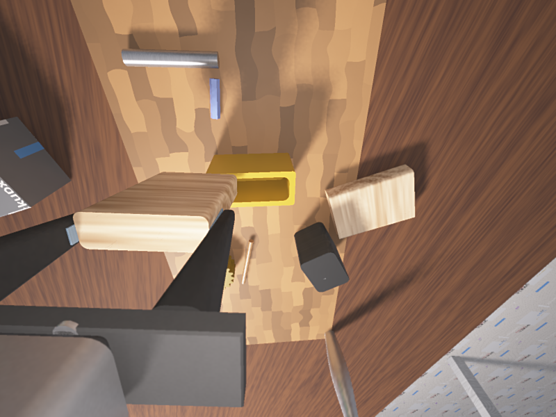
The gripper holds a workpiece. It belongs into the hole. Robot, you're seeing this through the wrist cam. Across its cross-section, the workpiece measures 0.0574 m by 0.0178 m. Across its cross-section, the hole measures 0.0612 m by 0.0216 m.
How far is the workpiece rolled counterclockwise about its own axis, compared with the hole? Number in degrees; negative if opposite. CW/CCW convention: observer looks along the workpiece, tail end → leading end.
-3
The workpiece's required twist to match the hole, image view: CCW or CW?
CCW
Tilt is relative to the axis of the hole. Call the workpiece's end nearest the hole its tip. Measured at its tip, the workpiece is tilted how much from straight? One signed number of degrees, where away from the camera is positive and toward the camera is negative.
+10°
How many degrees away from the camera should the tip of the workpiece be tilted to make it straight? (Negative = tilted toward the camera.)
-10°
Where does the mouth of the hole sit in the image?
x=251, y=190
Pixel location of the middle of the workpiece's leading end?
x=198, y=184
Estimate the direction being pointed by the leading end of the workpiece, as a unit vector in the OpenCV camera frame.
[0.00, -0.34, 0.94]
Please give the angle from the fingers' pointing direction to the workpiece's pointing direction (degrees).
0
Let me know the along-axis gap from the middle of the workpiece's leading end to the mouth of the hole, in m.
0.005
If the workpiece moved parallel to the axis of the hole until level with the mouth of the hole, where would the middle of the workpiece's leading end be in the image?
x=200, y=181
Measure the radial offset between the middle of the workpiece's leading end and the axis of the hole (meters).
0.040
